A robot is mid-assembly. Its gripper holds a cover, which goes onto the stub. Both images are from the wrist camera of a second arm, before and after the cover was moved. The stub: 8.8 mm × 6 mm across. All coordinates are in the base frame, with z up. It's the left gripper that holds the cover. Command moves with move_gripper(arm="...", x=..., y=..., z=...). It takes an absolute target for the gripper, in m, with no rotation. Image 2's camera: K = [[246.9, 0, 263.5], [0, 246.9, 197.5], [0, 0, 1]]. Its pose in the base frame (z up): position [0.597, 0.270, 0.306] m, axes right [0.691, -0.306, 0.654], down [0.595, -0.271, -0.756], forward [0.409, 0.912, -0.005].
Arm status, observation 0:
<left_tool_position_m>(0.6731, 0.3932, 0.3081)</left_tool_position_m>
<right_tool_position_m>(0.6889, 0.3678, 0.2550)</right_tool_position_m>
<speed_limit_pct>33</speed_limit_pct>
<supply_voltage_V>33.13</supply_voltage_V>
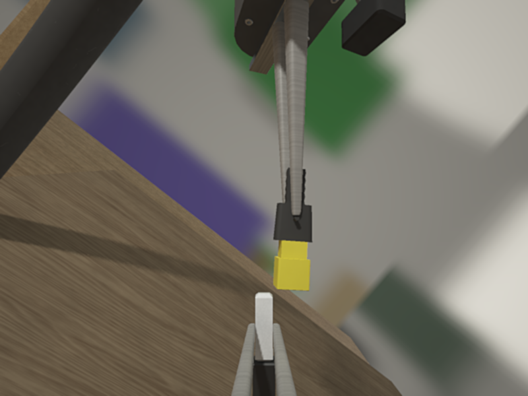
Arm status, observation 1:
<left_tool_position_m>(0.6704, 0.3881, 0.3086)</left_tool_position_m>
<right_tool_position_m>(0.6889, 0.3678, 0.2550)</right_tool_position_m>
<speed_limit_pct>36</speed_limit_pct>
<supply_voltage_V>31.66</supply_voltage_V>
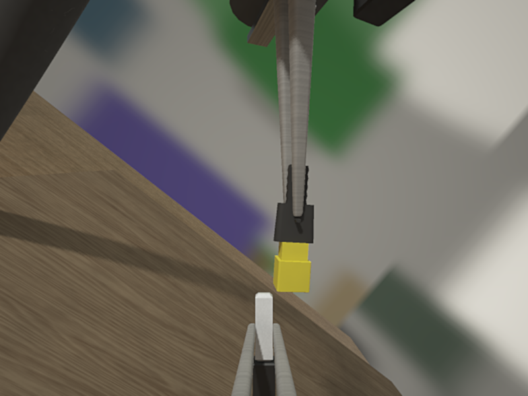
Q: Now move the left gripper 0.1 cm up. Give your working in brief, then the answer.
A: Now at (0.6704, 0.3881, 0.3086)
Move by (0.0000, 0.0000, 0.0010)
x: 0.6704 + 0.0000 = 0.6704
y: 0.3881 + 0.0000 = 0.3881
z: 0.3086 + 0.0010 = 0.3096
Answer: move_gripper(arm="left", x=0.6704, y=0.3881, z=0.3096)
